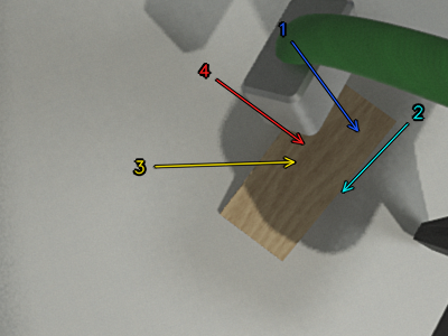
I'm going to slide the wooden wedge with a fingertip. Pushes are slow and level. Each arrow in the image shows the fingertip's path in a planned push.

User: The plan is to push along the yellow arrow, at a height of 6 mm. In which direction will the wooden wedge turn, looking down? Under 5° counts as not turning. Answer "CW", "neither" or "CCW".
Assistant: CCW
